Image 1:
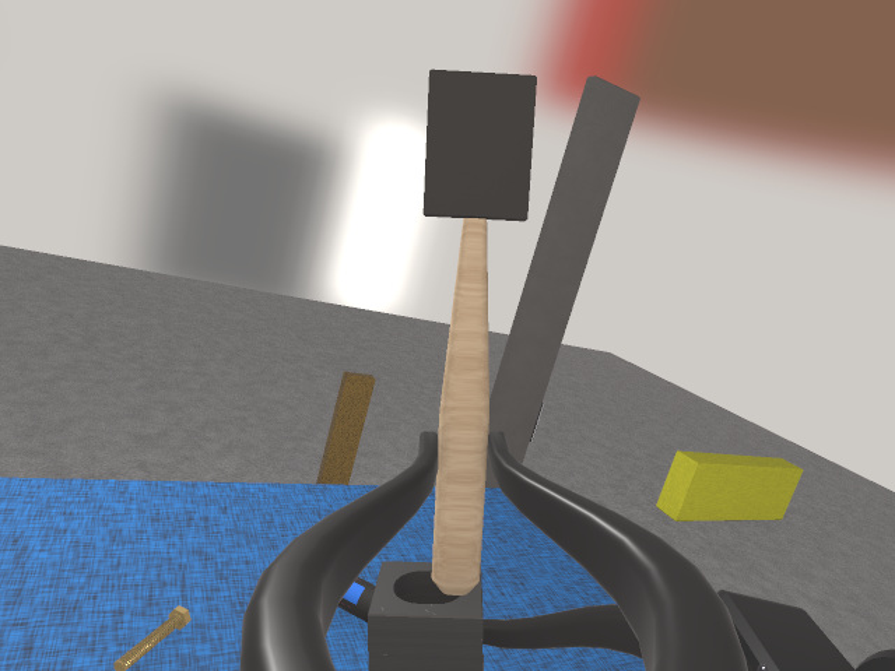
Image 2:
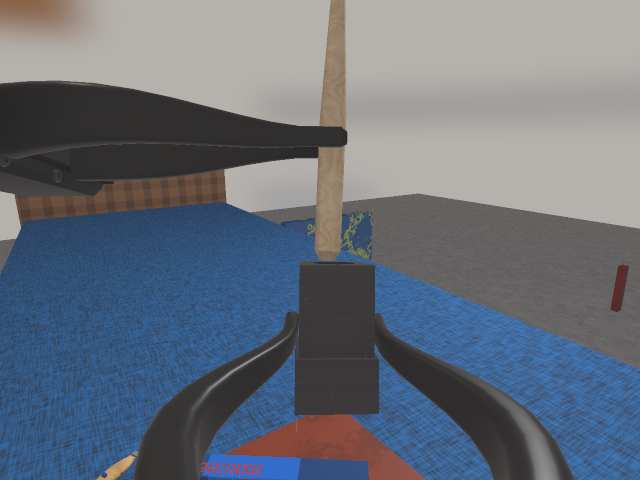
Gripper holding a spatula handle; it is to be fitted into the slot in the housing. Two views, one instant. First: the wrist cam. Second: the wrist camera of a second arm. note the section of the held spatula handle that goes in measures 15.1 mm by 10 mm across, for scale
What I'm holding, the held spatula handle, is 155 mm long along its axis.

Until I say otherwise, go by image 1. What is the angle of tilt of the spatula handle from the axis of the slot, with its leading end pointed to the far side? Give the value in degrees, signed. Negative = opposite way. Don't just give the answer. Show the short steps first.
Leading end at x=455, y=589
50 mm back along its center line: x=463, y=436
If it were straight, that would be at x=456, y=437
The difference has a component of 1.6 px to the far side
At about 1.12 px/mm, that's 1.6 / 1.12 = 1.4 mm
Its back end leans asin(1.4 / 50) = 2° that way, so its leading end points to the near side
Final answer: -2
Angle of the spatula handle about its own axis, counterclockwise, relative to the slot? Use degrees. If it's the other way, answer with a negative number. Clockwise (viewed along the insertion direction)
+3
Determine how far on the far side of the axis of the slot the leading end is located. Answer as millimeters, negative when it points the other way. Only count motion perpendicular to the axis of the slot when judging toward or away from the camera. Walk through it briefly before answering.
Image 1: leading end at x=455, y=589, slot at x=428, y=586
Image 2: leading end at x=326, y=259, slot at x=333, y=262
Let g be the gap along the axis, d the offset away from image 1's camera, and s the offset to the right in image 1
s ≈ 8.4 mm
In image 1 it looks -0.9 mm out along the axis: 0.84 g + 0.54 d - 0.01 s = -0.9
In image 2 it looks -2.8 mm across the axis (right is positive): 0.99 d + 0.13 s = -2.8
Solving: g = 1.6 mm, d = -3.9 mm
Final answer: -3.9
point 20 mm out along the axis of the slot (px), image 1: x=428, y=529
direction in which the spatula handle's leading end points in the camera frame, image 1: [-0.05, 0.99, 0.13]
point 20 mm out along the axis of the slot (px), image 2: x=334, y=216
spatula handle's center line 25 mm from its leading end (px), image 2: x=329, y=198
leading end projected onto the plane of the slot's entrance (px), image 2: x=326, y=263
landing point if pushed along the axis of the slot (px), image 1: x=454, y=594
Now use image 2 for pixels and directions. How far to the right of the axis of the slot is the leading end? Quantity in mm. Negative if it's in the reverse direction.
-2.9
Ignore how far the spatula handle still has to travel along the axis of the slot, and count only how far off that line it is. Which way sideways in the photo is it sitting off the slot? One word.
left
